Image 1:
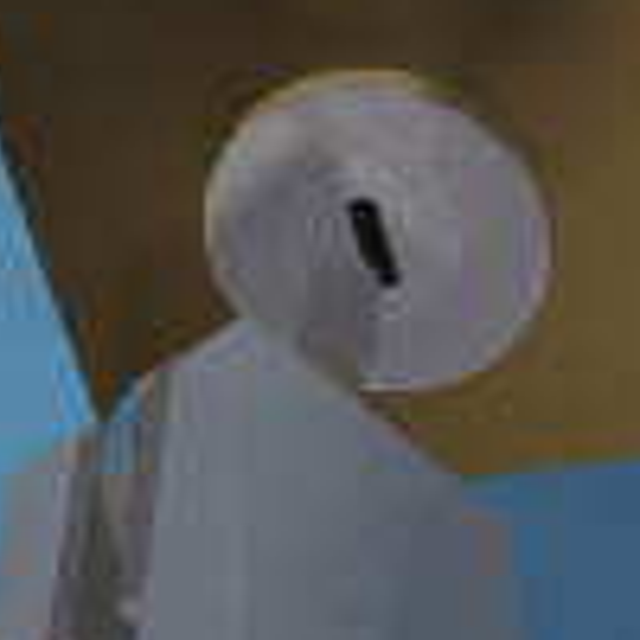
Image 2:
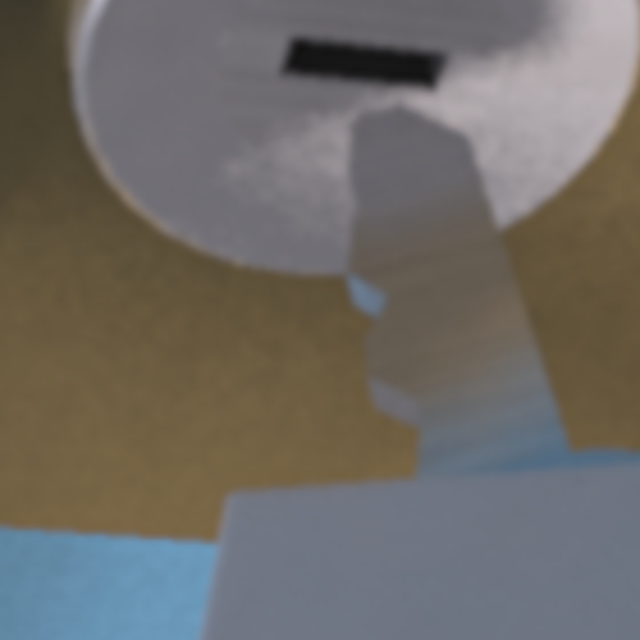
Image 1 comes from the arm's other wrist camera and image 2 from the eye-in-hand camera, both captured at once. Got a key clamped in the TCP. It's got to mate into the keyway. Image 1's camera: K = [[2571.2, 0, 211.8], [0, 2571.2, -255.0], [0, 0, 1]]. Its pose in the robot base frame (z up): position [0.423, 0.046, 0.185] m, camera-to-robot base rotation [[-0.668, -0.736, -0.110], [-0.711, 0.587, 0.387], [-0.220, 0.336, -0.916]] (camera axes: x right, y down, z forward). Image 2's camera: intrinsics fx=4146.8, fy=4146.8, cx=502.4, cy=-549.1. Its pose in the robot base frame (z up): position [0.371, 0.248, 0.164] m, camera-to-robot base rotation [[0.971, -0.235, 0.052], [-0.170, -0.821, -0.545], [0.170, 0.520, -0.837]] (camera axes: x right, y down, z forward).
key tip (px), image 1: (362,273)
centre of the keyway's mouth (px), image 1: (373,243)
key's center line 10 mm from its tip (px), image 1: (334,346)
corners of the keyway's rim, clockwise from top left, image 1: (344,202), (373,197), (401,284), (372,289)
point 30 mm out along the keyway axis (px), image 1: (292,497)
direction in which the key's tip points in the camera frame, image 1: [0.23, -0.29, 0.93]
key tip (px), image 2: (380,125)
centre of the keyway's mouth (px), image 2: (364,62)
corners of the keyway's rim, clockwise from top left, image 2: (290,34), (449,51), (436,90), (278,73)
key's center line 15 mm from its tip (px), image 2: (454,376)
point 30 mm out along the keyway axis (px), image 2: (479,582)
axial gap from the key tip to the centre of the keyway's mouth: 4 mm
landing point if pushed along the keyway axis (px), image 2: (366,61)
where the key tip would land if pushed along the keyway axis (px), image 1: (371,242)
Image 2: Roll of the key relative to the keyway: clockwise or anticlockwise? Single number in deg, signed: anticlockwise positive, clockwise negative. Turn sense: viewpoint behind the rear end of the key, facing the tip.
+26
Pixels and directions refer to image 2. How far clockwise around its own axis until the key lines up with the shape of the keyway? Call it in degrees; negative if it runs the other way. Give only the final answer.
+26
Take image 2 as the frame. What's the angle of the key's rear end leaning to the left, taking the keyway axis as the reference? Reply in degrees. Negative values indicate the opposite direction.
-3
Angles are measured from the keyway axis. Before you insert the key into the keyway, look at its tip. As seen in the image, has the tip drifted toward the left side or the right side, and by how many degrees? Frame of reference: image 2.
The left side, 3 degrees
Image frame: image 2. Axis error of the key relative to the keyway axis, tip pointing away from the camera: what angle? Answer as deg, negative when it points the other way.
-1
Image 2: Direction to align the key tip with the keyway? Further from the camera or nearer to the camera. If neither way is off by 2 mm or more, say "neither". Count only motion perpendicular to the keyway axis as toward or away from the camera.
neither
